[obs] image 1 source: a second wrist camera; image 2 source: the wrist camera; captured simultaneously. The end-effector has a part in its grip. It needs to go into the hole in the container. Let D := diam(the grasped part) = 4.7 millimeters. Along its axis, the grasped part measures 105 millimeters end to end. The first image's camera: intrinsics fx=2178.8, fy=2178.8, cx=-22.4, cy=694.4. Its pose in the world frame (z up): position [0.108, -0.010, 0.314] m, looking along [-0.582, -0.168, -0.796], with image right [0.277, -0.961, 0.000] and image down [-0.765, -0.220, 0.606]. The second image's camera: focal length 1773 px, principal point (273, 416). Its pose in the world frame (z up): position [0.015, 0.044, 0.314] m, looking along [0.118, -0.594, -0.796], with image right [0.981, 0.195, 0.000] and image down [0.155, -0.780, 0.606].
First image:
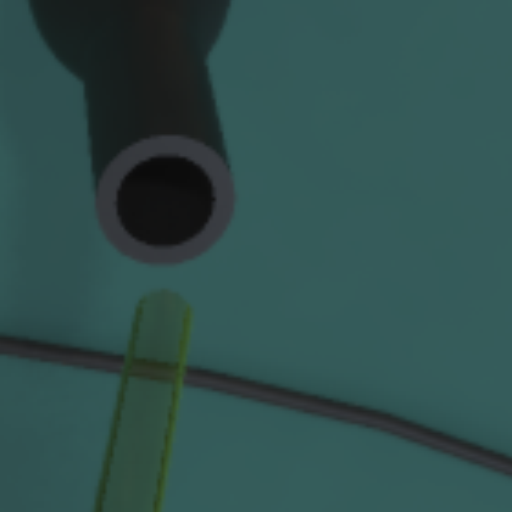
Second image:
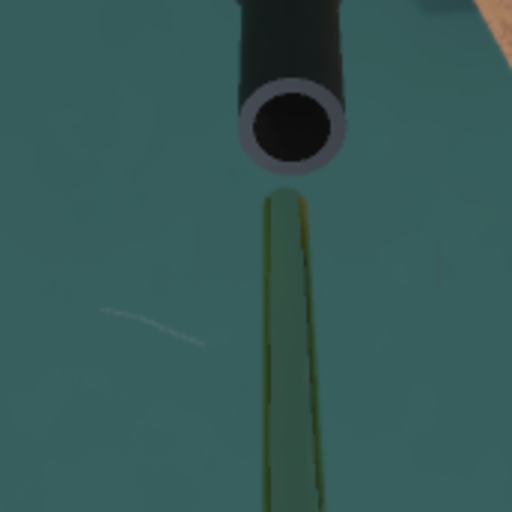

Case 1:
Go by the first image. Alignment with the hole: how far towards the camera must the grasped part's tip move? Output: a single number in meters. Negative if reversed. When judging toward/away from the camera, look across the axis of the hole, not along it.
0.0005
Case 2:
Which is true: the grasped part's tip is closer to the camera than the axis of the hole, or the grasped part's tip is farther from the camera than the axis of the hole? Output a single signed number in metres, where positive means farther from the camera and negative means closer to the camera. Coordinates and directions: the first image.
0.0005
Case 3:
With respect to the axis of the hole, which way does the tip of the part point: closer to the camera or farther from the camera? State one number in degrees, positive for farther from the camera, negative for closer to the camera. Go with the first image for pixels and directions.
3
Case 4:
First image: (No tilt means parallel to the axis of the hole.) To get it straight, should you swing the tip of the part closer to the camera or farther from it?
closer
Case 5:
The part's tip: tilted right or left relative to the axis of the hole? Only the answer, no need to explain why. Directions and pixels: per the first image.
right
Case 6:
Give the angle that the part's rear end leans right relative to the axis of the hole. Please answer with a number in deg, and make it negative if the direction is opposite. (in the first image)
-8
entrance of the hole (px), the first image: (165, 201)
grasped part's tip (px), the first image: (163, 316)
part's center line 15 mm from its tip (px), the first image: (147, 405)
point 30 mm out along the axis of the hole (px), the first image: (192, 368)
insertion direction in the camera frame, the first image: [0.00, -0.61, 0.80]
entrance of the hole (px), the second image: (291, 127)
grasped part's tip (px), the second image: (285, 209)
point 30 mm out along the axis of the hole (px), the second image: (294, 274)
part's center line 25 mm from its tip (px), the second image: (288, 314)
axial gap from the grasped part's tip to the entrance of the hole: 0.0200 m
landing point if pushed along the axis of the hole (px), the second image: (284, 116)
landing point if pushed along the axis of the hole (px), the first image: (148, 209)
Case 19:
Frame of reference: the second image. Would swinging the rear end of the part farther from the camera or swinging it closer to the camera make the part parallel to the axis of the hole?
farther
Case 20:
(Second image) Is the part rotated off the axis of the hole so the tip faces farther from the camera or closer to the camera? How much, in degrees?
9° farther
